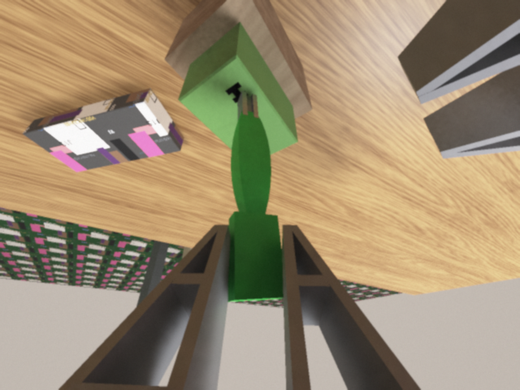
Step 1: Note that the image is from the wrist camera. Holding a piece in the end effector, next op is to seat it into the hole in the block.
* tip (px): [246, 98]
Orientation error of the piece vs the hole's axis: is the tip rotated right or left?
left
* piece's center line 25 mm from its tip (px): [249, 148]
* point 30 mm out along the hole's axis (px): [232, 145]
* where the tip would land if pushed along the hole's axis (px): [247, 96]
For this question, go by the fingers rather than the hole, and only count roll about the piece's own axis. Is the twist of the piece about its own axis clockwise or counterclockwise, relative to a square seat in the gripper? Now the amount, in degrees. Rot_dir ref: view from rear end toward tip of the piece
25 deg clockwise
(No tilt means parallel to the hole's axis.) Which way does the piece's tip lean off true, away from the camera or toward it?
Toward
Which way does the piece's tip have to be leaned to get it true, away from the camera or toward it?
Away
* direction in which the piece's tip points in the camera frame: [-0.06, -0.89, 0.45]
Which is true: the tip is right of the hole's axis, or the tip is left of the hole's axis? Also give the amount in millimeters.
4 mm right
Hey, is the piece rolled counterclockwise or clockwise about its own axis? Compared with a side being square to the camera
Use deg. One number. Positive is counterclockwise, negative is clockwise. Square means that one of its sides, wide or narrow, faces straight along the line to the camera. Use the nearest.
-22
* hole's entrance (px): [236, 93]
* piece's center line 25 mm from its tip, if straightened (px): [245, 141]
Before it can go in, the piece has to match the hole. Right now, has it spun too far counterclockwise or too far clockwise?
counterclockwise
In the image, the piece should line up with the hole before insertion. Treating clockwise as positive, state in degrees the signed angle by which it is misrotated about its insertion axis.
-34°
